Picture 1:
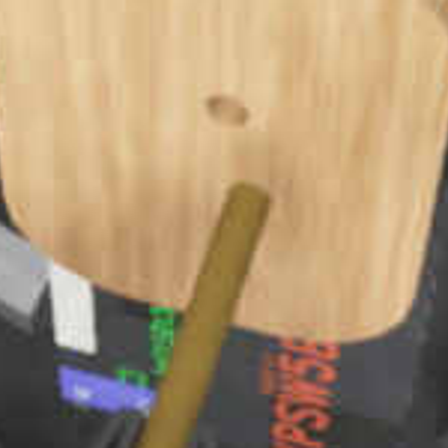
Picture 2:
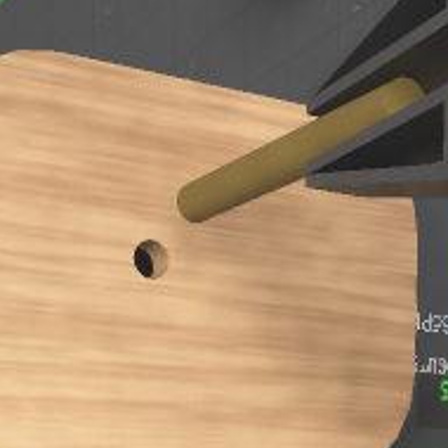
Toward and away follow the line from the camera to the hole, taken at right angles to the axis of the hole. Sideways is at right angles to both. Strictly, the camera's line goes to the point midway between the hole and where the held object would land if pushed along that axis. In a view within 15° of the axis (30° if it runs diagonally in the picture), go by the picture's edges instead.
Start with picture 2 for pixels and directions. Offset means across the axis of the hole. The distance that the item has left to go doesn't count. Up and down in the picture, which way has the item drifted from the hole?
Up

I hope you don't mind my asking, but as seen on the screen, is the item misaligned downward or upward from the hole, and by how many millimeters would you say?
Upward, 5.2 mm

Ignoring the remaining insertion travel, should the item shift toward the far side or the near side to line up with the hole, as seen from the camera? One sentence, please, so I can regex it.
It should shift toward the near side.

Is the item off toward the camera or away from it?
away
